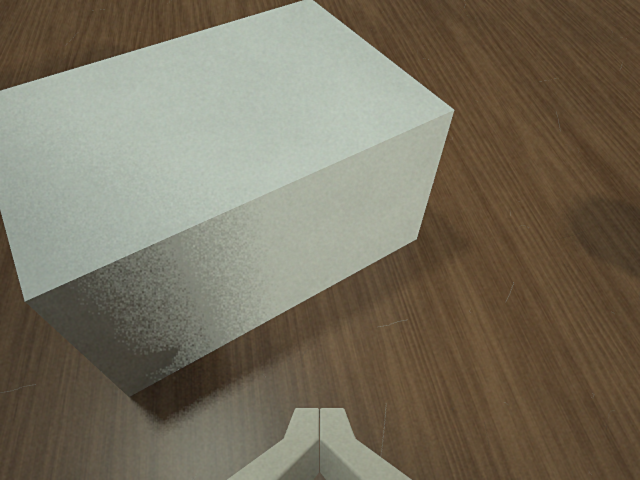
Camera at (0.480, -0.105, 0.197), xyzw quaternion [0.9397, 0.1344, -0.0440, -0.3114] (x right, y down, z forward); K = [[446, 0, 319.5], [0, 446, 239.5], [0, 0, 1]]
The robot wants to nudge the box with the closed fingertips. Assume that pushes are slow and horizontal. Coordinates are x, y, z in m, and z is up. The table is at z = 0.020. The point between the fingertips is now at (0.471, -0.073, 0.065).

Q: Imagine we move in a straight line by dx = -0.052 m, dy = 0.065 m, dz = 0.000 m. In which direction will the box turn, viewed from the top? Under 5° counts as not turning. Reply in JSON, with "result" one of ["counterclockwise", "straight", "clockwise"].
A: {"result": "straight"}
